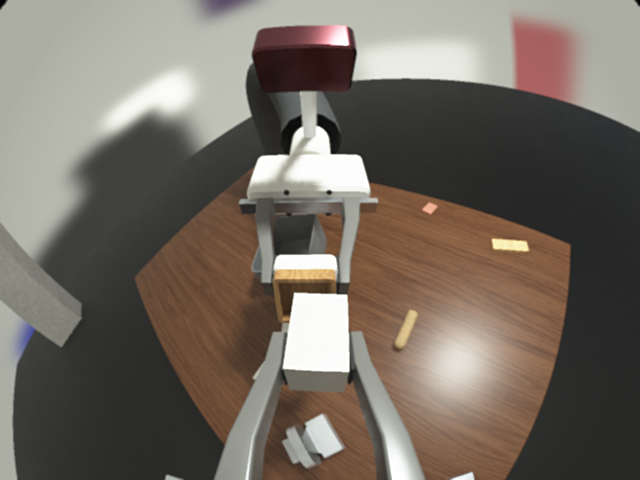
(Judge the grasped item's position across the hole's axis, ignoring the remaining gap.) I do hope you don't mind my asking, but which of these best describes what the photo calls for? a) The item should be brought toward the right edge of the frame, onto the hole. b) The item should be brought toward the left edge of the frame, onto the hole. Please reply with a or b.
b
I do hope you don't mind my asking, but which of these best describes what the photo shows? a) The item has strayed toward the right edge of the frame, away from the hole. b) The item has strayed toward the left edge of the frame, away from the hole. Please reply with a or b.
a
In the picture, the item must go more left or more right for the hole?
More left
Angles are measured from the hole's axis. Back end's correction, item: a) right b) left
a
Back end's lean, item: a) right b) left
b
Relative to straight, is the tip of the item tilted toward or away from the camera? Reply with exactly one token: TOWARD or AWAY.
TOWARD
